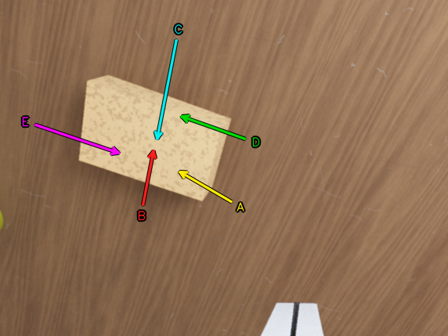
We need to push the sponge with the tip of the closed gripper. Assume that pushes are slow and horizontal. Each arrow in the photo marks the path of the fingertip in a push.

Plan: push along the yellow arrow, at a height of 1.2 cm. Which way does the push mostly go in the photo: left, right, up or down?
left

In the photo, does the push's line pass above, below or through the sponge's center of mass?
Below it

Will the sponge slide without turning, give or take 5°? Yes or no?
No
